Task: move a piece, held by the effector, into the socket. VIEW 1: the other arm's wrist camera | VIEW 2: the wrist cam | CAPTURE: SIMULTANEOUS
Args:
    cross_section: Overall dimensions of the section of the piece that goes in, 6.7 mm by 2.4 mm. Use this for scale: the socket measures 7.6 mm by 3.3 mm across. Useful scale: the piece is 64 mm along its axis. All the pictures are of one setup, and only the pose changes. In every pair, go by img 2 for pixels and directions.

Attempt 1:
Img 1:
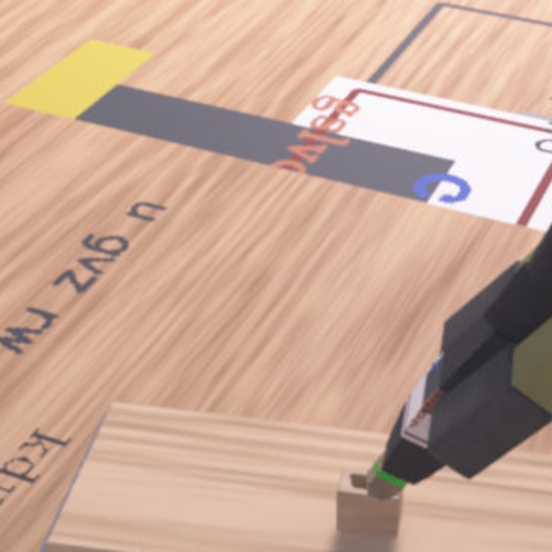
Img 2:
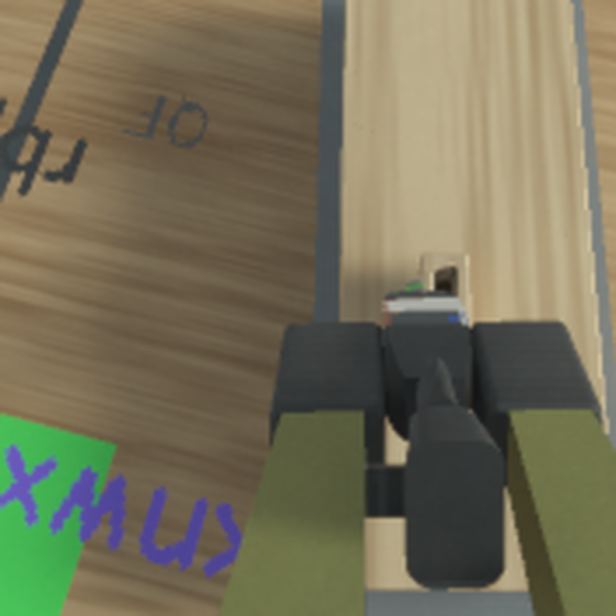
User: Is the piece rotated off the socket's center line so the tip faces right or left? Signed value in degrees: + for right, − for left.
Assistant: 1

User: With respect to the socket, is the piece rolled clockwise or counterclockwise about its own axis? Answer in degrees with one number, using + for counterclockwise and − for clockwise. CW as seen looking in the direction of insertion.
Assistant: 1

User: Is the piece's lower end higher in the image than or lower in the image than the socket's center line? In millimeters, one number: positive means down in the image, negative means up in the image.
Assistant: 1
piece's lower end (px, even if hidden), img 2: (413, 298)
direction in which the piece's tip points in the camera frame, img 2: [0.01, -0.06, 1.00]

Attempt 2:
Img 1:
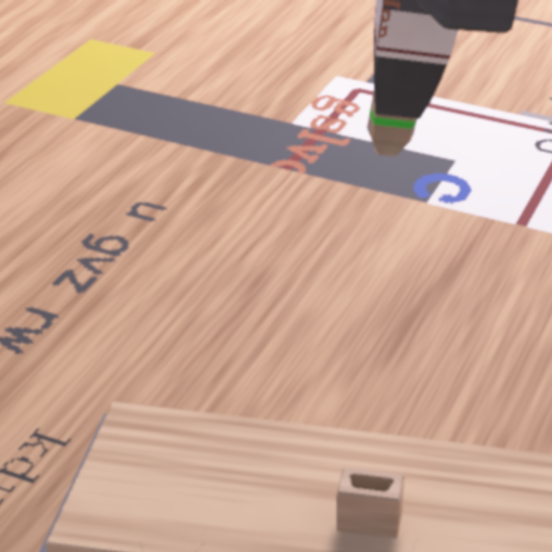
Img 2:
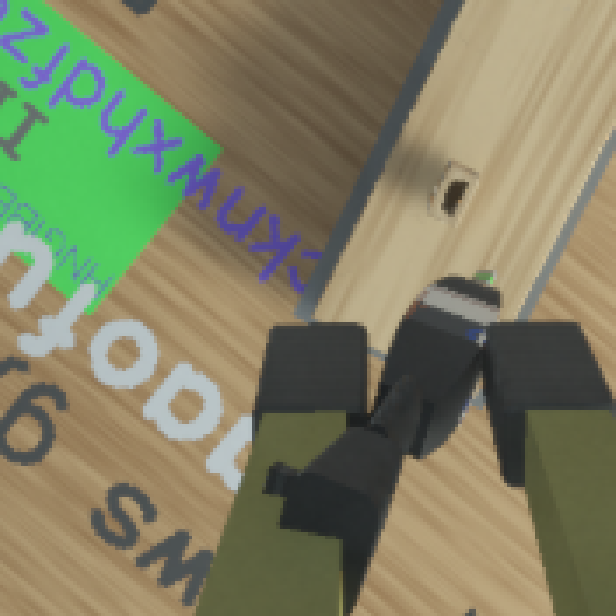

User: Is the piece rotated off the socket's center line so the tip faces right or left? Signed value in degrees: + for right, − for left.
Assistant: 13

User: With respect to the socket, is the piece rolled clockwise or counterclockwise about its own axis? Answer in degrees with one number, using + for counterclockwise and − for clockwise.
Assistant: 10

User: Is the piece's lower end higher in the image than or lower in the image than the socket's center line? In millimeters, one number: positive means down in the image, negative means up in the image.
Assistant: 2
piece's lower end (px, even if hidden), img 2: (485, 283)
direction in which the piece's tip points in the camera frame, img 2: [0.30, -0.15, 0.94]

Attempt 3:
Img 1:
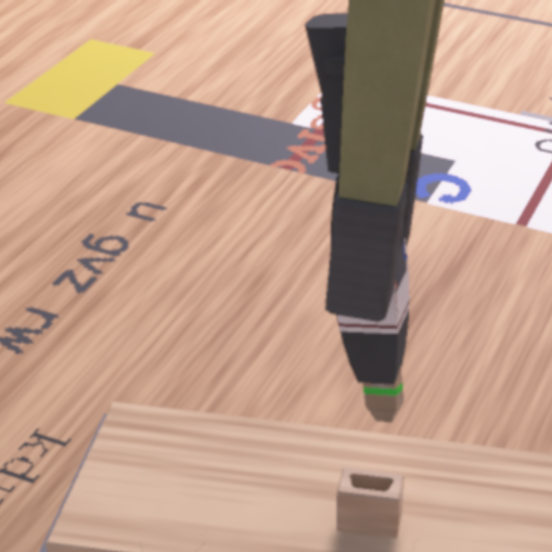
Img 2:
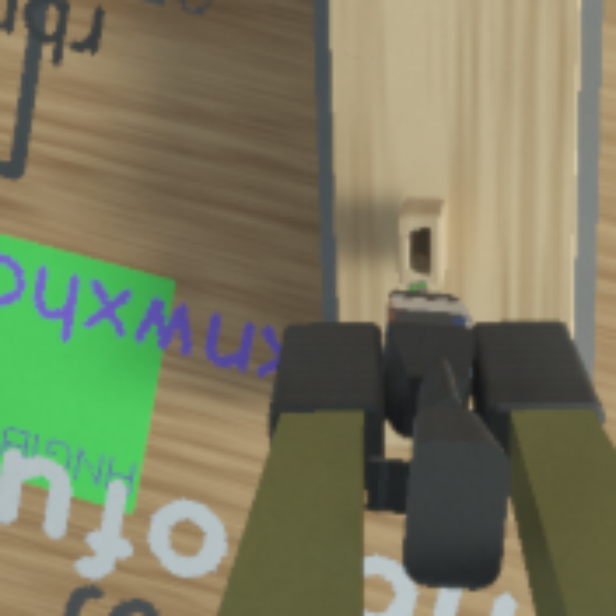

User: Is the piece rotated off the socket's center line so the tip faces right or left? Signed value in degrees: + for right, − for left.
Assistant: -6

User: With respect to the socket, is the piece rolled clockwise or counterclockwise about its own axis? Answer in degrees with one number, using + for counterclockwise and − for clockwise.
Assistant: -5

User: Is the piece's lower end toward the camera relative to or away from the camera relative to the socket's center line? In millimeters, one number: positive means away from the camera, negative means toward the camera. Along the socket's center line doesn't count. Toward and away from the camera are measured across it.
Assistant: 2
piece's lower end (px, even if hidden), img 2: (414, 298)
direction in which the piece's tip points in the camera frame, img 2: [0.01, -0.06, 1.00]

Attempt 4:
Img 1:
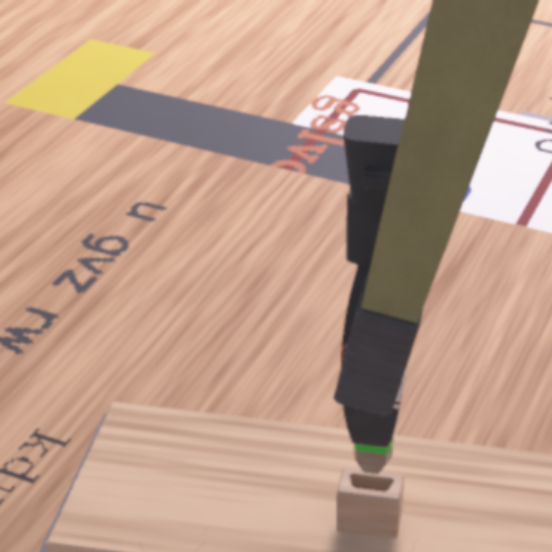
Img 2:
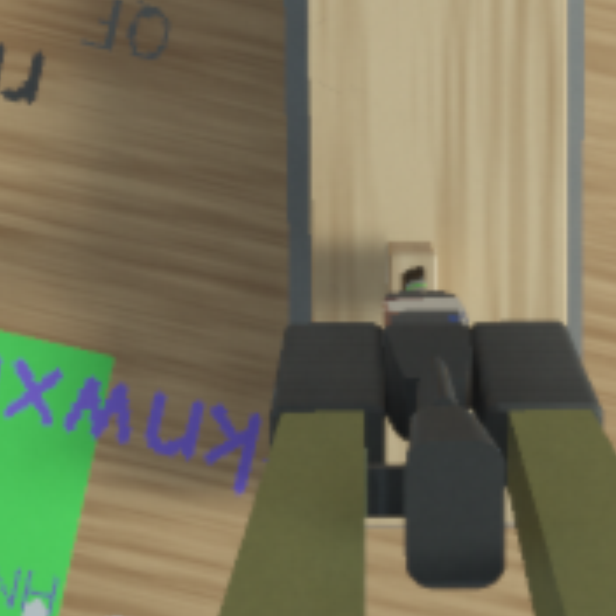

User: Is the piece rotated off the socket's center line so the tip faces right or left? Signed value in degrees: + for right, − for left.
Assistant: 0

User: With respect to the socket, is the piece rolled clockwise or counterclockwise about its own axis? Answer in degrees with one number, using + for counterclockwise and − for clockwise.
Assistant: 0

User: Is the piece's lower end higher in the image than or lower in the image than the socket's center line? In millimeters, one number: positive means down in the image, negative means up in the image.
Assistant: 0
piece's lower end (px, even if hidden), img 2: (413, 298)
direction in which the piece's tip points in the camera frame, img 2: [0.01, -0.06, 1.00]

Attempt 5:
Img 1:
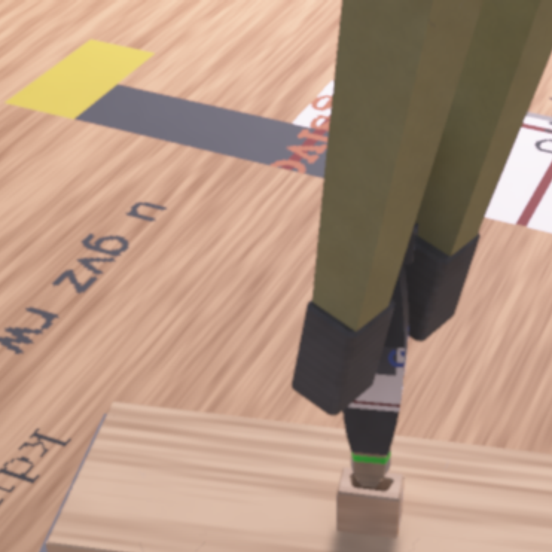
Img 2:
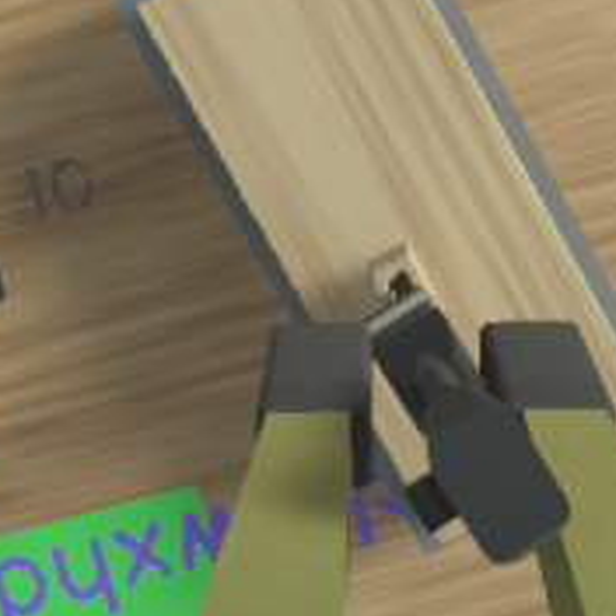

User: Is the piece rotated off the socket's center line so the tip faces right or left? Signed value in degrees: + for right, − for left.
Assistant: -5

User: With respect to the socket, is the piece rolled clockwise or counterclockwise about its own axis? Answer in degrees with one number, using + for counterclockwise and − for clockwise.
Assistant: 3

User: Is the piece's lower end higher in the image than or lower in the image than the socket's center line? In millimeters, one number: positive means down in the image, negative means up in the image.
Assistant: 1
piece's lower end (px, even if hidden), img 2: (392, 309)
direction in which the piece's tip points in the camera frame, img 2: [-0.09, 0.00, 1.00]
